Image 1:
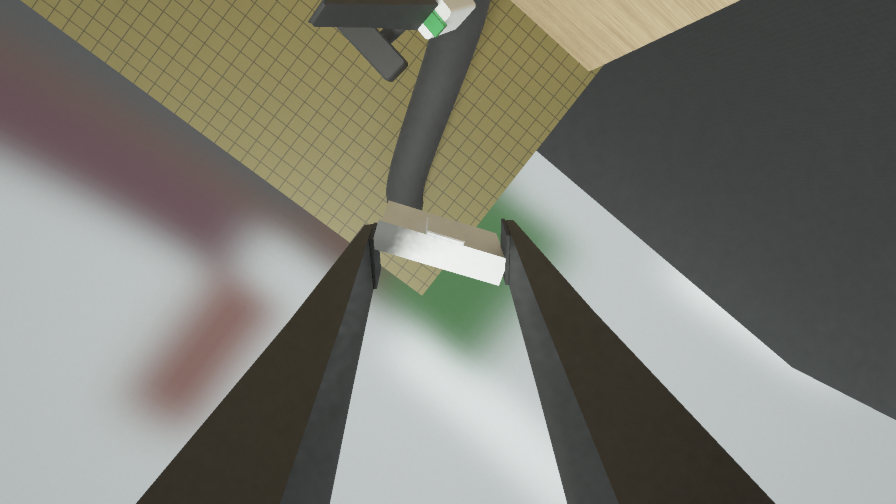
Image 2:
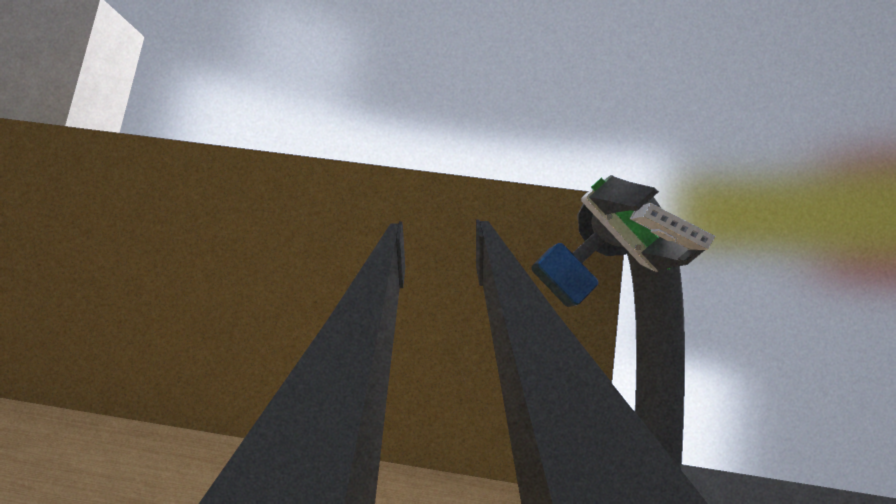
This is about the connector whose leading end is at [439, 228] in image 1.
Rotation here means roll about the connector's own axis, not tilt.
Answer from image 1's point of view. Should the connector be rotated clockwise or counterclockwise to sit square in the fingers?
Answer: counterclockwise

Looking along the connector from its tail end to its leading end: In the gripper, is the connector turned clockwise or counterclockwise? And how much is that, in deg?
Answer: 19 degrees clockwise

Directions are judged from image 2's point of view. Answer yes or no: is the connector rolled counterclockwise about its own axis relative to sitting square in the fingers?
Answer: yes

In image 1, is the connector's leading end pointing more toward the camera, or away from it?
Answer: away

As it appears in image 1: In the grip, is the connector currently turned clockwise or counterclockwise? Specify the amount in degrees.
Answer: 19 degrees clockwise
